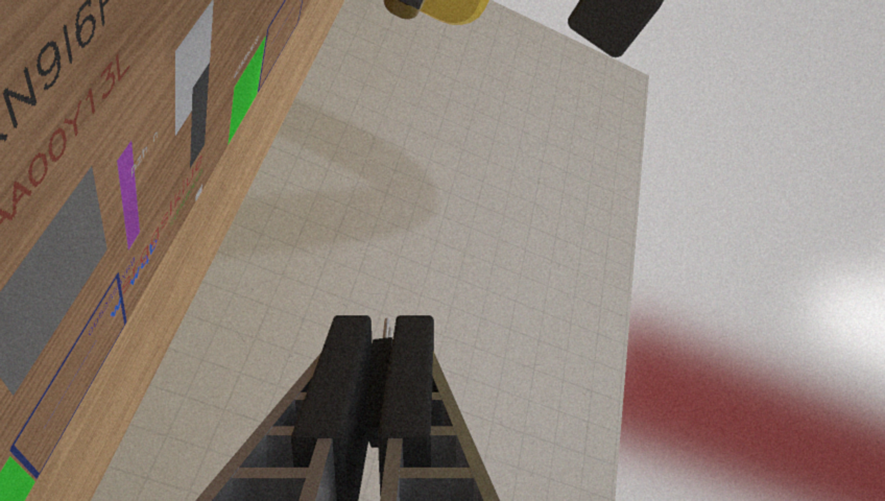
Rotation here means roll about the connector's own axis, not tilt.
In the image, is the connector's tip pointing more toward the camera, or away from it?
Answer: Away
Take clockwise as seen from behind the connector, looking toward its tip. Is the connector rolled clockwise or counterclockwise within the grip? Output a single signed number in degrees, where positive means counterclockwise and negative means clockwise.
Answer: 9
